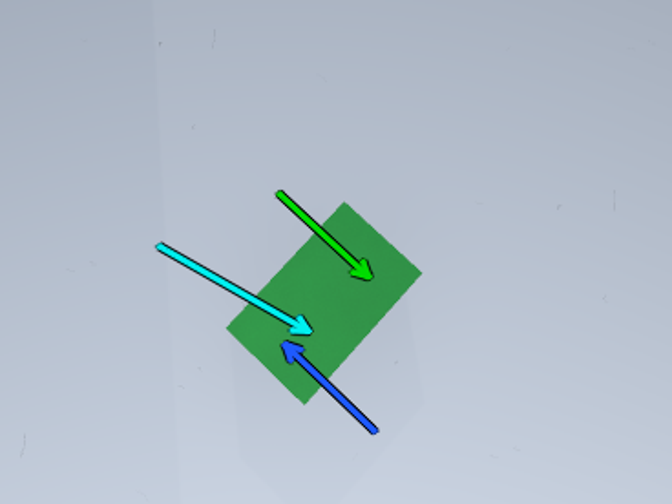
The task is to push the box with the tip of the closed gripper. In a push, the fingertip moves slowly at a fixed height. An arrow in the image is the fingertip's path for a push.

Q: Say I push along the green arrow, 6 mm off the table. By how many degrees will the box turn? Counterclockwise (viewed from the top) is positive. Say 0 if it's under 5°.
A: -39
